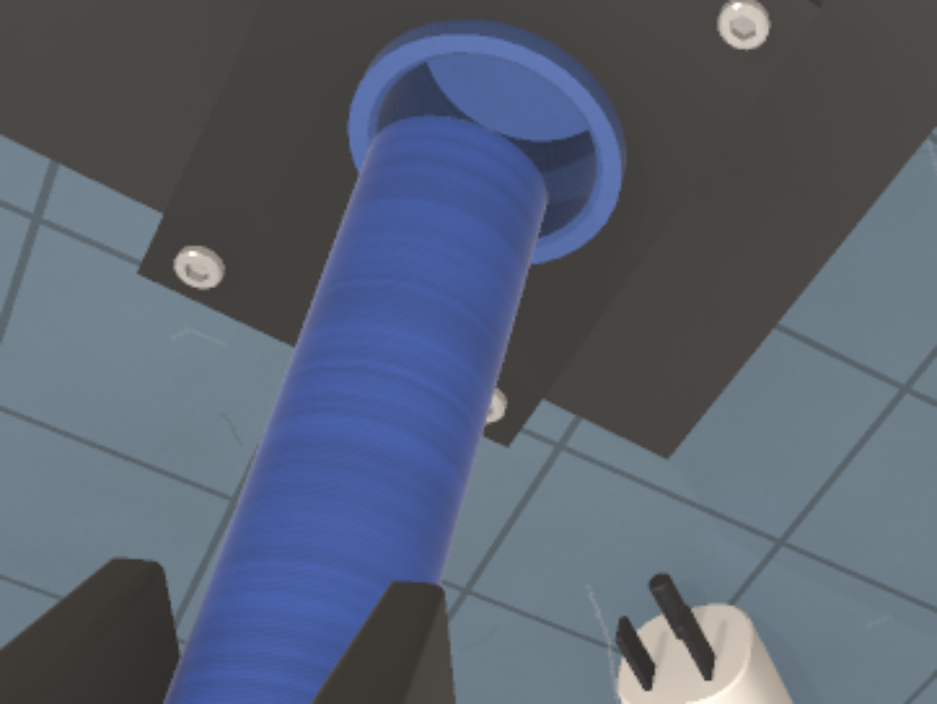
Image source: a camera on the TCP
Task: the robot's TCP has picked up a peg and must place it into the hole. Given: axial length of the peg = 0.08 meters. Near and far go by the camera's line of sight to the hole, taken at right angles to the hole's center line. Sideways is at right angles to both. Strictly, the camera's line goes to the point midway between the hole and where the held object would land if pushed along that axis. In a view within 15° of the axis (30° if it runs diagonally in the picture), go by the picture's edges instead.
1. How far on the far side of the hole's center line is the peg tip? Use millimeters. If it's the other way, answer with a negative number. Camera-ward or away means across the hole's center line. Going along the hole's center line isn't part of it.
0.9

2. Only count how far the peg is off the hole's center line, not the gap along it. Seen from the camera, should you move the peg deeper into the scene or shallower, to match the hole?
Shallower

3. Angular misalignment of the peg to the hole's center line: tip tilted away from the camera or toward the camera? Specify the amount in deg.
toward, 13 degrees

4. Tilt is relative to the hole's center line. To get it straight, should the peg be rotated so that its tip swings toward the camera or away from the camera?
Away from the camera
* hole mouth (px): [486, 156]
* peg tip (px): [460, 174]
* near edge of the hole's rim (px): [519, 70]
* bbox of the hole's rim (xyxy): [374, 58, 595, 245]
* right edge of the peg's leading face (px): [536, 203]
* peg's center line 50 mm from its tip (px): [323, 595]
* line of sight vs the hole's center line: 35 degrees
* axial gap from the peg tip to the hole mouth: 3.4 mm
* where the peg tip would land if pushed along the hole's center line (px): [467, 156]
